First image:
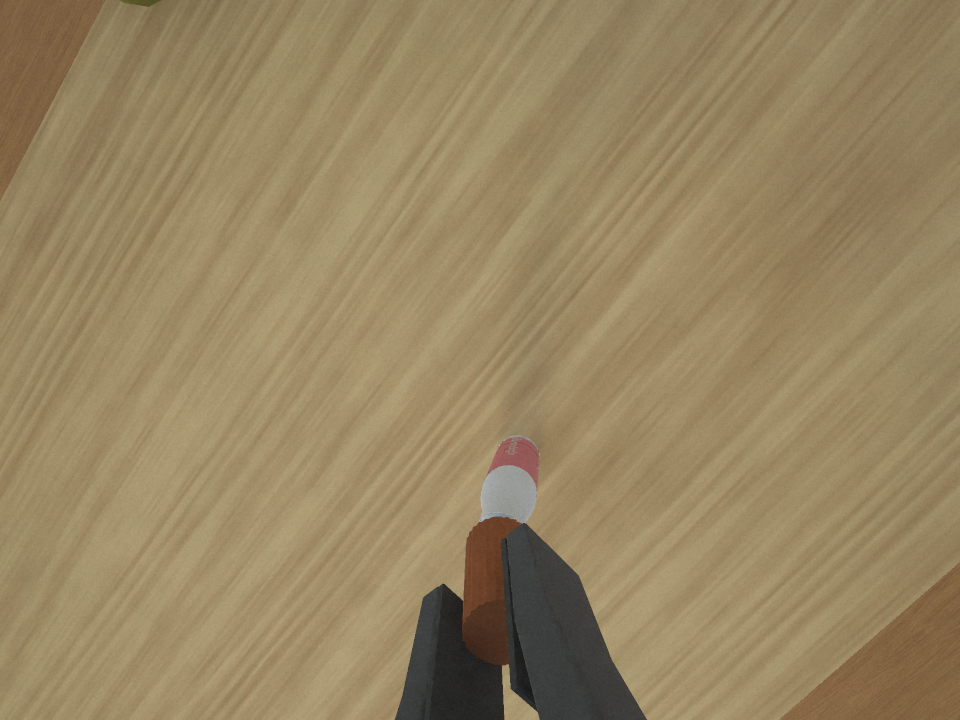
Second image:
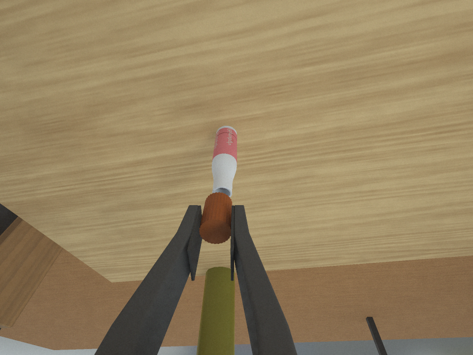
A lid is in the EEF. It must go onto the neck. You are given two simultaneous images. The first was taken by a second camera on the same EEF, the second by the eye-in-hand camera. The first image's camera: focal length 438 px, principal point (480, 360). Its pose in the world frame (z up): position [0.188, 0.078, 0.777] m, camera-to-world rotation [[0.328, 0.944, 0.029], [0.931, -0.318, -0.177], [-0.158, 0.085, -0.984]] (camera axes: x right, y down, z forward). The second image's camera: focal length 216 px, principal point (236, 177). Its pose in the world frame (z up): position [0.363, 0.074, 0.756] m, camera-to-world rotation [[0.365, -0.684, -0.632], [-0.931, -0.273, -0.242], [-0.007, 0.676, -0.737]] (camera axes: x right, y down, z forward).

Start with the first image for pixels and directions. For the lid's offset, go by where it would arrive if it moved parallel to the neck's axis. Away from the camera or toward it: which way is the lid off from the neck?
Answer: toward
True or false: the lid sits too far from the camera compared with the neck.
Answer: False
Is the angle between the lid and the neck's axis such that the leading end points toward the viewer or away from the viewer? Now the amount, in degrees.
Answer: 9° toward
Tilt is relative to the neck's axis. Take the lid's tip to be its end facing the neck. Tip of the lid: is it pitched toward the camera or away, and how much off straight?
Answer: Toward, 9°
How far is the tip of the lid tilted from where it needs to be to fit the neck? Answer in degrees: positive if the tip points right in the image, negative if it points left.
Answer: -11°
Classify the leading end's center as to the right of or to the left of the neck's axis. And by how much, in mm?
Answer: 0.7 mm right
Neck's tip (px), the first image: (499, 534)
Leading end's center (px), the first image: (499, 545)
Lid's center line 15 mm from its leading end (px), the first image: (501, 583)
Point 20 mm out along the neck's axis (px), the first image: (490, 569)
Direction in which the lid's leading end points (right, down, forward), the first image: [0.00, -0.28, 0.96]
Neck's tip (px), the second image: (222, 193)
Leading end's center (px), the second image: (218, 203)
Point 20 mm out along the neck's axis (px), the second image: (220, 214)
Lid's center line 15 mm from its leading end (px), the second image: (217, 216)
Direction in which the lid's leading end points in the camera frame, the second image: [0.00, -0.47, 0.88]
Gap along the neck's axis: 9.5 mm
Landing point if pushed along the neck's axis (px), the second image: (219, 194)
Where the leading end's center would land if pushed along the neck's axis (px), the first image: (502, 530)
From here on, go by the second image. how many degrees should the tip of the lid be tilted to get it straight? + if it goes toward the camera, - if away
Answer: +14°
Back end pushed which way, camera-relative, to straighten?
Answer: Away from the camera.
